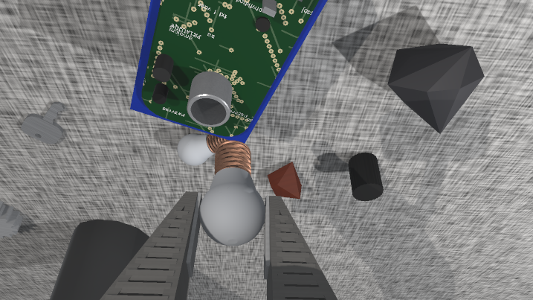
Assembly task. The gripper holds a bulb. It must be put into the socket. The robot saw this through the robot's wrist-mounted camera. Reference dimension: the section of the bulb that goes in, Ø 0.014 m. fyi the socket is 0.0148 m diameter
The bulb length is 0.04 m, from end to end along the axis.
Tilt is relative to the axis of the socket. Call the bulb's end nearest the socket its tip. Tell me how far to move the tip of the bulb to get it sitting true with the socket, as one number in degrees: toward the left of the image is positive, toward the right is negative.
-3°
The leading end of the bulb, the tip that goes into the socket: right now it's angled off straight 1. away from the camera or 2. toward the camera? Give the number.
1
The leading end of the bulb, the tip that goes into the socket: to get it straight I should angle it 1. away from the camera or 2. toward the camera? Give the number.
2
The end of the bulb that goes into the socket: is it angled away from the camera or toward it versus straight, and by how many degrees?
Away from the camera, 2°
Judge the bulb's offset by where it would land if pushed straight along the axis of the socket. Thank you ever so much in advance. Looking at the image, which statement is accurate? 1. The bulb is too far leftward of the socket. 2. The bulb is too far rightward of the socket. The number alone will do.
2
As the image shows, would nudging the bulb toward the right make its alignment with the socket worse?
Yes
